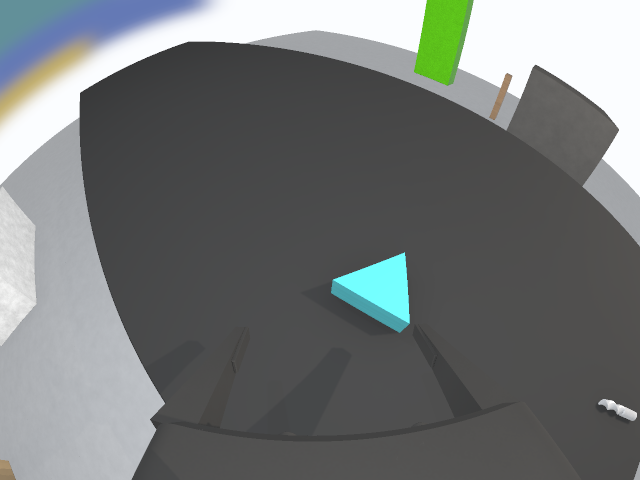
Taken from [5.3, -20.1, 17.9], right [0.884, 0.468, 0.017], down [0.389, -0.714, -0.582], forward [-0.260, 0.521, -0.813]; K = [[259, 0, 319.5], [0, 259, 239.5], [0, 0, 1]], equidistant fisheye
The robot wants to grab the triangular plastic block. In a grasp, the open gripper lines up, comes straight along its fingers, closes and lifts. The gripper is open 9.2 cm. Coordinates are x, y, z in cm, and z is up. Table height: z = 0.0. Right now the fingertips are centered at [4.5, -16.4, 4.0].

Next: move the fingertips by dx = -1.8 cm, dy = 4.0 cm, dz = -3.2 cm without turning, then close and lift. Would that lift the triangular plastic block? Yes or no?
No

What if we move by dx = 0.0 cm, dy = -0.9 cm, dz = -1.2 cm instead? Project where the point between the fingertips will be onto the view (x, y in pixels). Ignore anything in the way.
[324, 352]

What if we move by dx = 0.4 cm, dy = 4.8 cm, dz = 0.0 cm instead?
[373, 269]

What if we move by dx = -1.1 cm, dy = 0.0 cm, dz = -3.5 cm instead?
[315, 339]

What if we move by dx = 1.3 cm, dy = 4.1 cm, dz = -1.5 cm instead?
[377, 293]
